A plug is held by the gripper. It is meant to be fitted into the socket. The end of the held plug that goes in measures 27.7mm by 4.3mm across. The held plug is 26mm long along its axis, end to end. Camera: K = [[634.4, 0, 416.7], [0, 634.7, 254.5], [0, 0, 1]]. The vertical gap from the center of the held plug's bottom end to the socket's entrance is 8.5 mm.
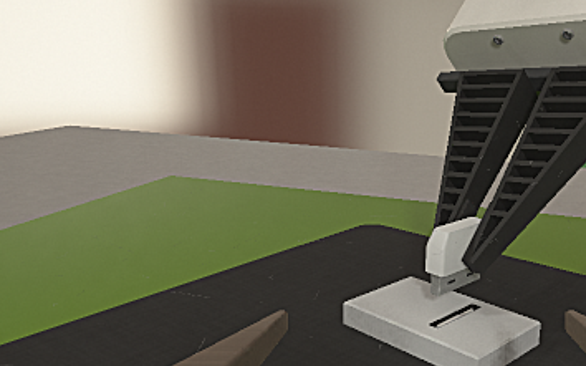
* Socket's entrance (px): [455, 315]
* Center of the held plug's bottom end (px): [455, 285]
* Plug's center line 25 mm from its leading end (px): [460, 227]
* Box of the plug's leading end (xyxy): [429, 275, 480, 296]
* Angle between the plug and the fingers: 46 degrees
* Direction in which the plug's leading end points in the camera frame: [-0.05, 0.94, 0.34]
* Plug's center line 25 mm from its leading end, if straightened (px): [459, 227]
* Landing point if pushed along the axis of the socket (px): [454, 305]
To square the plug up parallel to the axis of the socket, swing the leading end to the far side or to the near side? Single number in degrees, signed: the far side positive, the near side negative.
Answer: -1
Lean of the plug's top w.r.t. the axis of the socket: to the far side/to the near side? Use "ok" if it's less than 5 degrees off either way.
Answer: ok
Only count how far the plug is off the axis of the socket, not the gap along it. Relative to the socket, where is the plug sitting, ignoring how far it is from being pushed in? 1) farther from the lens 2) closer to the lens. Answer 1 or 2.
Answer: 1
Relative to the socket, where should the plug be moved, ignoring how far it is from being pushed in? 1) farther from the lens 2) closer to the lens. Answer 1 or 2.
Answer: 2
